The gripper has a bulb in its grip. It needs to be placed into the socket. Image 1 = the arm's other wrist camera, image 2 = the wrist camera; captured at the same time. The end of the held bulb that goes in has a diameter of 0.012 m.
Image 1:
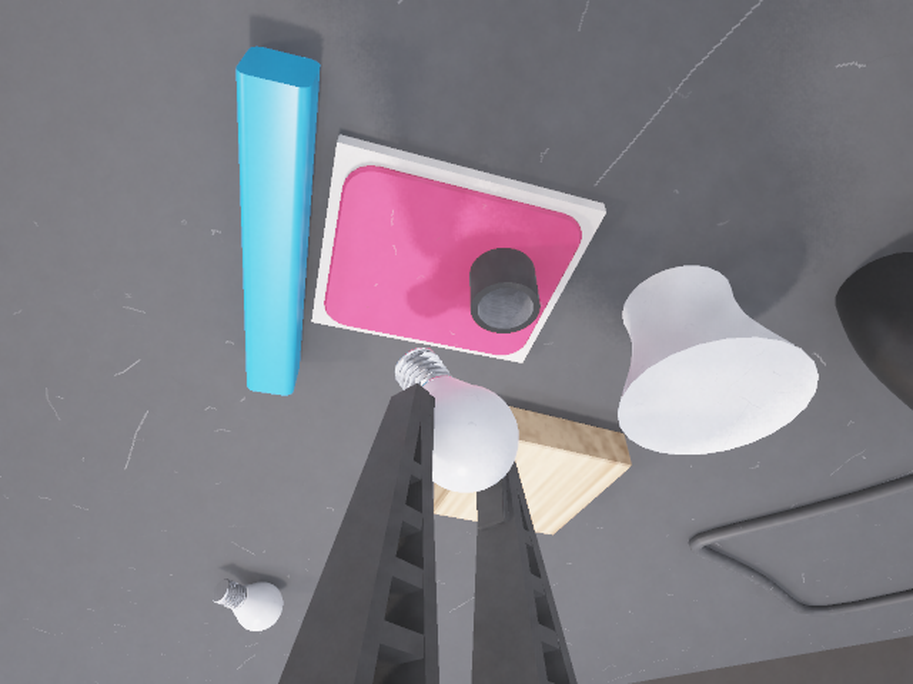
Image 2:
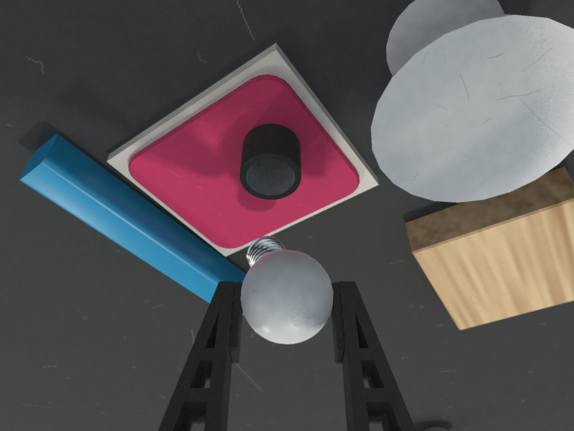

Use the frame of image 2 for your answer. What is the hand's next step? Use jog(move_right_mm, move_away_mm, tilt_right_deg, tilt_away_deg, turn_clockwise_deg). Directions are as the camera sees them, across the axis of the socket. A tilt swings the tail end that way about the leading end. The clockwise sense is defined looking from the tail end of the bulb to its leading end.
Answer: jog(0.6, -26.8, -13, 26, 0)
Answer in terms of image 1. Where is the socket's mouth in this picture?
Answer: (505, 309)
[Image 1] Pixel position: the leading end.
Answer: (415, 365)
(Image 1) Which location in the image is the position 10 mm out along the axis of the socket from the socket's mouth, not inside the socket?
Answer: (507, 339)
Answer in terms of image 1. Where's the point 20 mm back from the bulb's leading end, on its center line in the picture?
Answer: (452, 418)
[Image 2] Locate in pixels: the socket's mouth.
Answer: (270, 177)
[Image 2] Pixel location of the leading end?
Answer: (265, 252)
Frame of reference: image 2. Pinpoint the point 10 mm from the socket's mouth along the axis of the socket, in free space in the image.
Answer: (269, 203)
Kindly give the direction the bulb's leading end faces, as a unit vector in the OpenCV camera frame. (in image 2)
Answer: [-0.25, -0.35, 0.90]
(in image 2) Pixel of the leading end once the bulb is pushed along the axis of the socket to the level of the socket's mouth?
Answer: (266, 242)
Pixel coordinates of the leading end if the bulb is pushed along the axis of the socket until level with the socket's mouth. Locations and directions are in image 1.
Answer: (416, 352)
